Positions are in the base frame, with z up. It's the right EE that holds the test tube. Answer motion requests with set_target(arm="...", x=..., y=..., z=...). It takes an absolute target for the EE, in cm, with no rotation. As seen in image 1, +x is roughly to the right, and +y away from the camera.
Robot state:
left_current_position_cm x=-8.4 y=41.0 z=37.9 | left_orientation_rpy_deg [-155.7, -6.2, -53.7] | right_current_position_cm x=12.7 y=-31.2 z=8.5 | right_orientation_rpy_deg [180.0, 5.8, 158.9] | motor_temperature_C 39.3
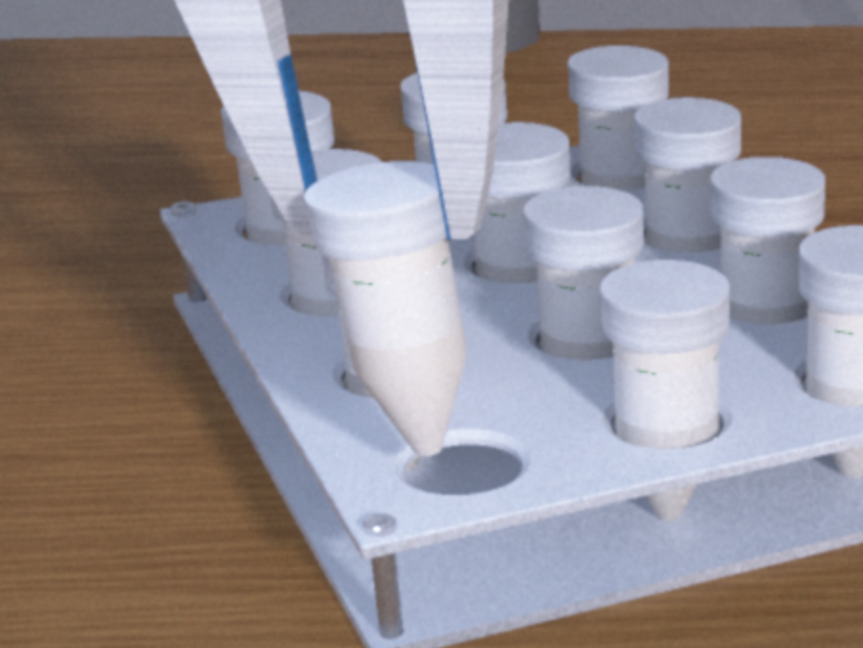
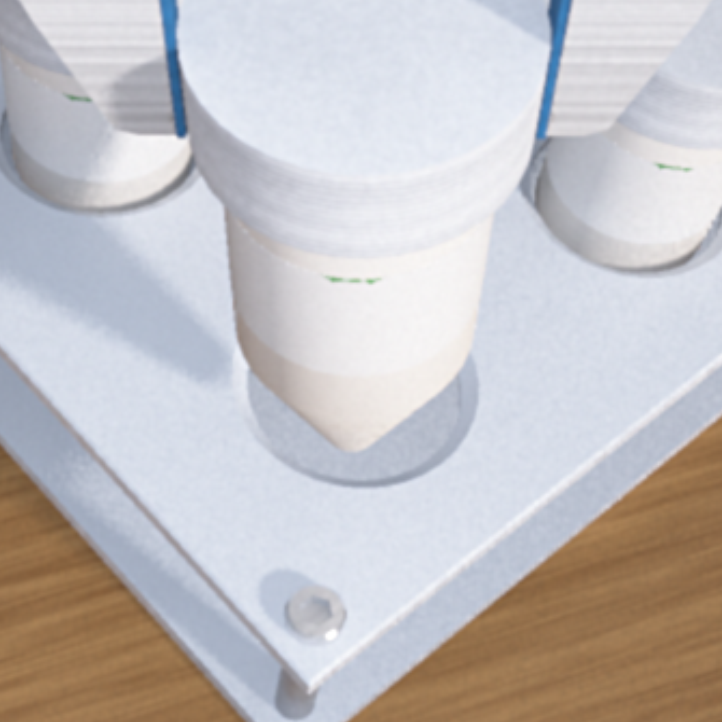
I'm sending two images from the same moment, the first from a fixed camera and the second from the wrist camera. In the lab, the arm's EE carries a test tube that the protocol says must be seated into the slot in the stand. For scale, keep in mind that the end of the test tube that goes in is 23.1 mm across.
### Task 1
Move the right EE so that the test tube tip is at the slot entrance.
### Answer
set_target(arm="right", x=13.3, y=-30.1, z=7.6)
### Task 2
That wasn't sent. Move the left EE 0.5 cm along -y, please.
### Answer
set_target(arm="left", x=-8.4, y=40.5, z=37.9)
